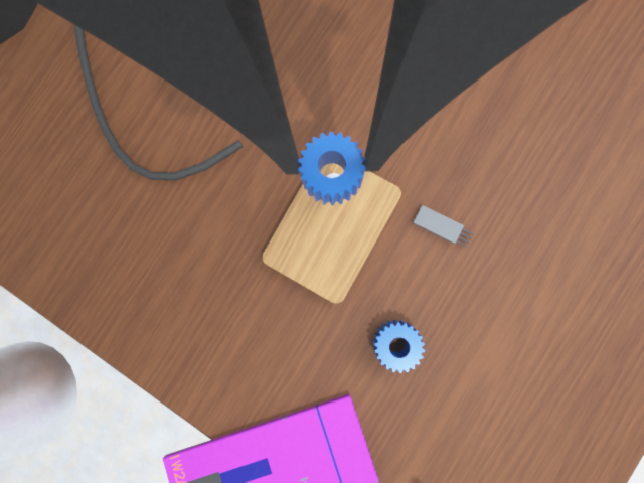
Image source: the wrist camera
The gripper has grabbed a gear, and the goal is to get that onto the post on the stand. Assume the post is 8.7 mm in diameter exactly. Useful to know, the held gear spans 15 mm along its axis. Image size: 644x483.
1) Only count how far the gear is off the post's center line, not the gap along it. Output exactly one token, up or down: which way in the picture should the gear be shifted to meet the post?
up
